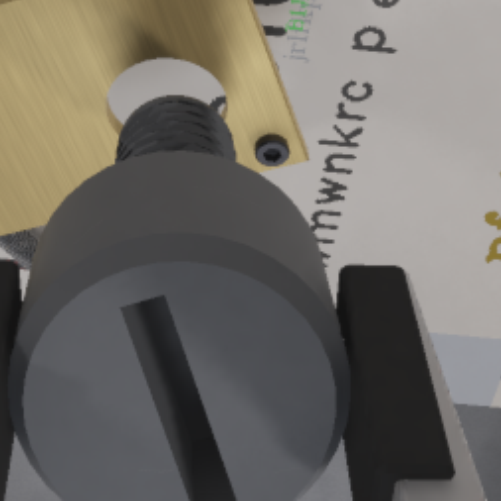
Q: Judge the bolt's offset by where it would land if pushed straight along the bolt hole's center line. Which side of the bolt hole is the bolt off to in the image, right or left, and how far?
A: Right, 1.6 mm

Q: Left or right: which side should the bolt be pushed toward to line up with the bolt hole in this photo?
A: left

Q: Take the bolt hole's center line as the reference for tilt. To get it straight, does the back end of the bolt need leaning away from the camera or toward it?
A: Away from the camera

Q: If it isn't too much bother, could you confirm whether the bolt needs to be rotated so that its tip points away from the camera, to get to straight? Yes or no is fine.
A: No
